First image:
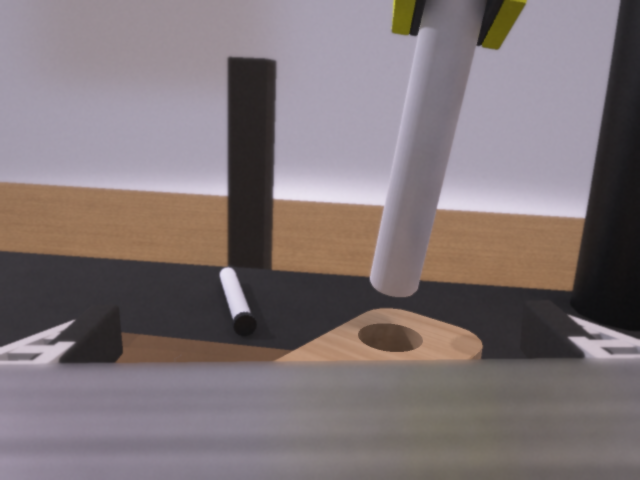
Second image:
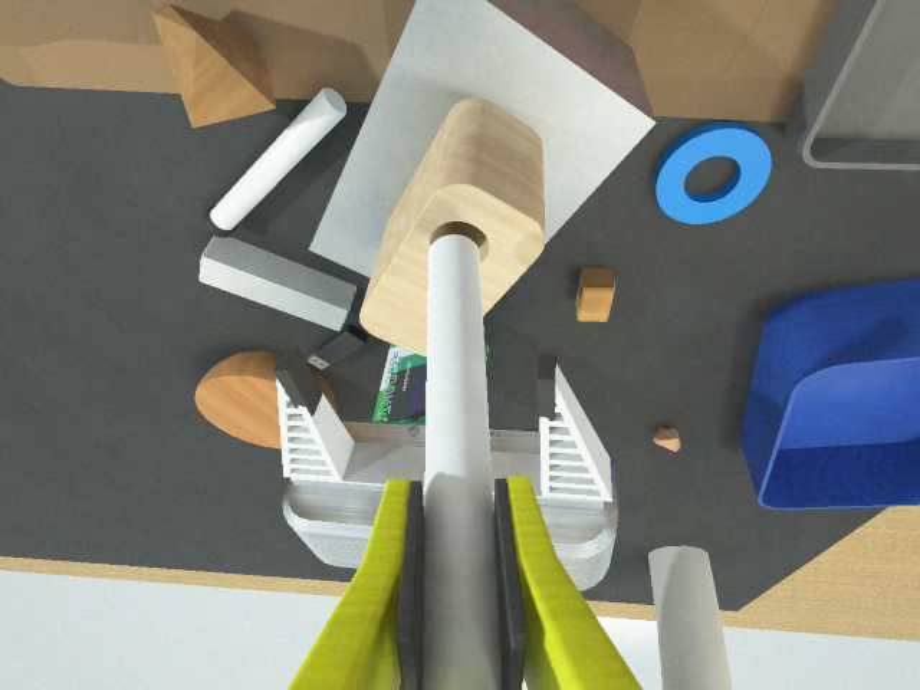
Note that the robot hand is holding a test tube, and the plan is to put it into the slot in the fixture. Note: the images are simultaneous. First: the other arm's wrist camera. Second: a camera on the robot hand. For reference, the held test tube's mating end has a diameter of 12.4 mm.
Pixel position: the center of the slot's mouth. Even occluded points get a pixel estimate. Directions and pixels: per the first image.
(390, 336)
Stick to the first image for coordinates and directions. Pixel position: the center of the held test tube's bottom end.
(393, 285)
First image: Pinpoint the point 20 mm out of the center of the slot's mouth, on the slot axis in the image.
(396, 260)
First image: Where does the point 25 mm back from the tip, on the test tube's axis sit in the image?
(413, 194)
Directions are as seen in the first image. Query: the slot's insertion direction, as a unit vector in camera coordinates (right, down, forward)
[-0.05, 0.96, 0.28]
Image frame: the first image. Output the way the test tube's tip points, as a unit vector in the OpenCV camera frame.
[-0.14, 0.90, 0.41]
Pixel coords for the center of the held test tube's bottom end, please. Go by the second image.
(453, 250)
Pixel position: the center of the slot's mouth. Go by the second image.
(459, 246)
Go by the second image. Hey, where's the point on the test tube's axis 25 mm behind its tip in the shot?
(455, 335)
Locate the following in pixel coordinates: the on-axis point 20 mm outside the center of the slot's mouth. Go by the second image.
(451, 298)
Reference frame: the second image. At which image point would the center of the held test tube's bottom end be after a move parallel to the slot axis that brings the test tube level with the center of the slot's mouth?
(458, 223)
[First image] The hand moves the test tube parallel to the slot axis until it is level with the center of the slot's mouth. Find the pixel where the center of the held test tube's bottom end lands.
(389, 324)
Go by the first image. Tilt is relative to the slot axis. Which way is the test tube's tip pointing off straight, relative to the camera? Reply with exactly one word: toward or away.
away
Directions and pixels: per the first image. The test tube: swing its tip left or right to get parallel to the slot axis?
Right
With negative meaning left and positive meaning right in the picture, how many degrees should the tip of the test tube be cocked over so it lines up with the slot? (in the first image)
7°
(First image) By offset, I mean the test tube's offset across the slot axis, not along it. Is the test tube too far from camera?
Yes
